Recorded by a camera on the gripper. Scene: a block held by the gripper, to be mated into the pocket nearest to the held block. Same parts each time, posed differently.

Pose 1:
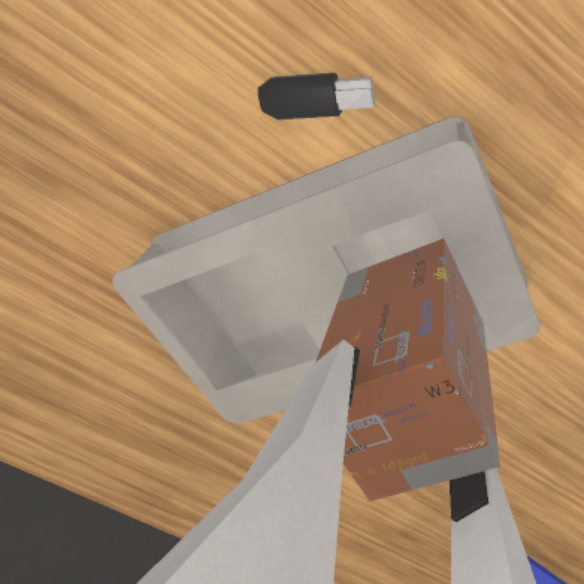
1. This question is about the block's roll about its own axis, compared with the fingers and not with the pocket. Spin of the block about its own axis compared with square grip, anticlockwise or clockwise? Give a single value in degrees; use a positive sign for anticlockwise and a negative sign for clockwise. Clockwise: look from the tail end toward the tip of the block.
-20
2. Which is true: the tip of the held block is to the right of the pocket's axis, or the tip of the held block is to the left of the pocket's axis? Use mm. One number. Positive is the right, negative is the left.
+7.7

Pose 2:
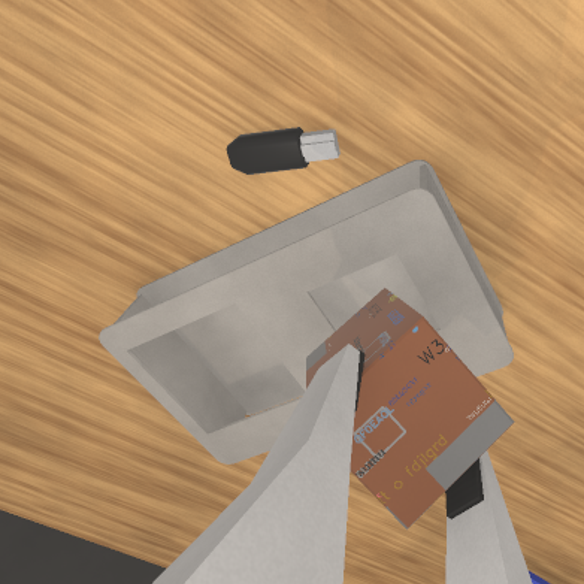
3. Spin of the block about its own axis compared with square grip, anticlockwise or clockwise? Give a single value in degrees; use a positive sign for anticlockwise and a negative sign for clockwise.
-9
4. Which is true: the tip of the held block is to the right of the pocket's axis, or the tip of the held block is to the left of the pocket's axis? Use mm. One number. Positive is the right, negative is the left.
+4.2

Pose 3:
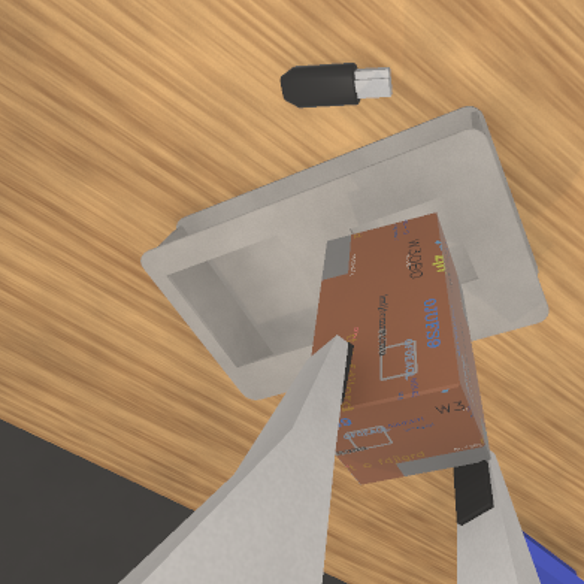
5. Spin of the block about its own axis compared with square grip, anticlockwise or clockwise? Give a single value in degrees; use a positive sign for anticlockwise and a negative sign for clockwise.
-29
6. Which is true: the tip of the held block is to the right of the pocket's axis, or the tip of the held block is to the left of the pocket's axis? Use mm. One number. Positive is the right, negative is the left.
-6.3

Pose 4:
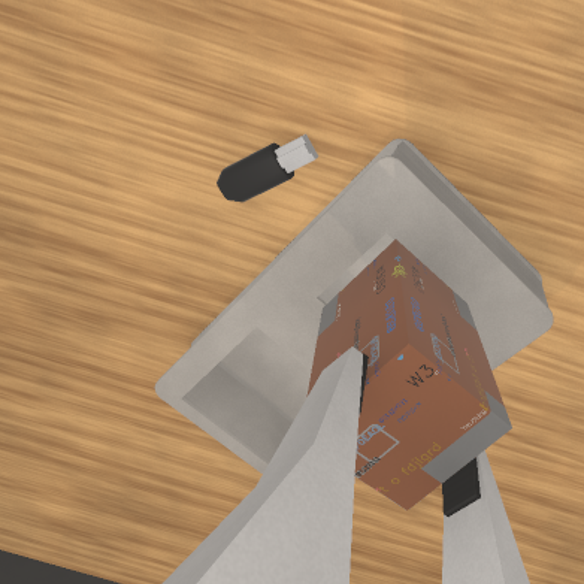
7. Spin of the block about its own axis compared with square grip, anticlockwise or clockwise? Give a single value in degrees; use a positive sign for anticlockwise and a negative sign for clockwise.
0
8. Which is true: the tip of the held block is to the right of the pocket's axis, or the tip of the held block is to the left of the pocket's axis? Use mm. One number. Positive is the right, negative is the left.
+3.5

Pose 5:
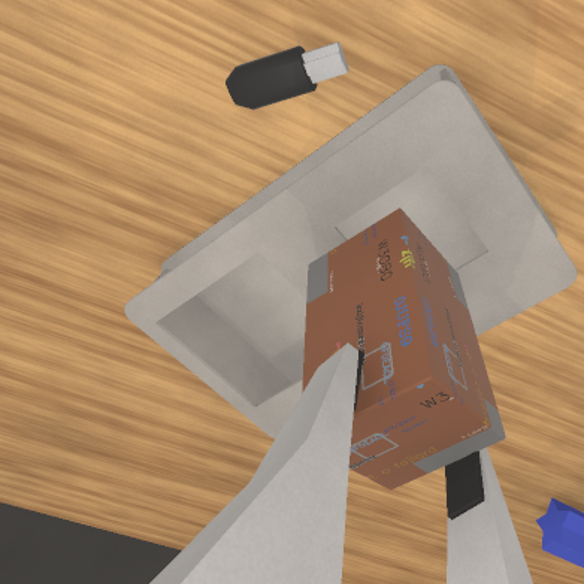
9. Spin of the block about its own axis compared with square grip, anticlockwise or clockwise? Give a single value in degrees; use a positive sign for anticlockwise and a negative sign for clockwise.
-11
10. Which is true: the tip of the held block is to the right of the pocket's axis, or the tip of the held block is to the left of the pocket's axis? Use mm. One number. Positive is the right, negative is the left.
-9.7

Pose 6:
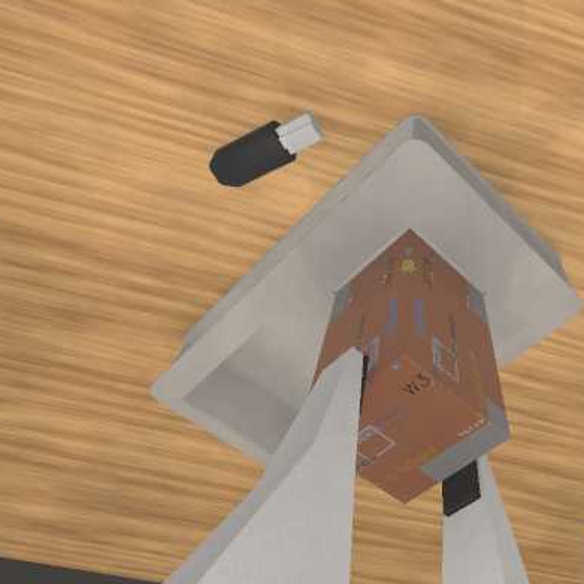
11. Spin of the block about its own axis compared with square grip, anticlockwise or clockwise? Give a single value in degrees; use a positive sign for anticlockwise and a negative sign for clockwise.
0
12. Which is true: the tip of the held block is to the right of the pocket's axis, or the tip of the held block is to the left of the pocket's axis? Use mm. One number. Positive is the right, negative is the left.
0.0

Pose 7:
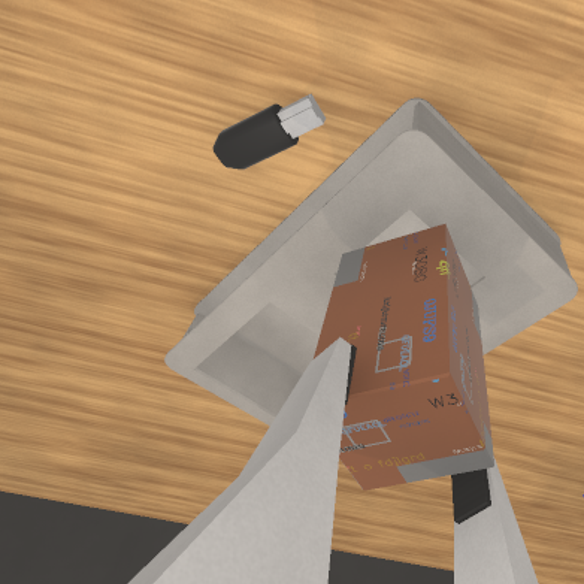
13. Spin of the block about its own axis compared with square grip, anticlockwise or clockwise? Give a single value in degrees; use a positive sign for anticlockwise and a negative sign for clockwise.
-24
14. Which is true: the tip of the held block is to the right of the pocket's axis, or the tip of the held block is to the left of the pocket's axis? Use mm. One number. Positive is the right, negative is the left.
+1.3

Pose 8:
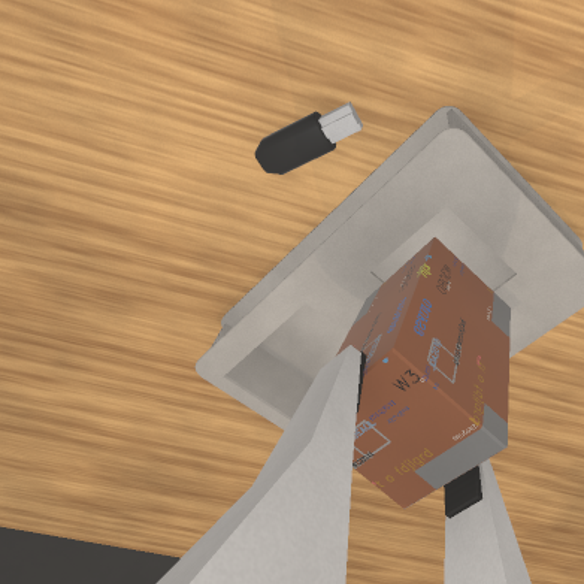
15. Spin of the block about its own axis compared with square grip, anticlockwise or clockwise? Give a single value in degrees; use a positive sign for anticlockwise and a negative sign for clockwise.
+4
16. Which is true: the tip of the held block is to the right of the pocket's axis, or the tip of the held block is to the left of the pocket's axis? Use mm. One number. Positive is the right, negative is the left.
-3.5
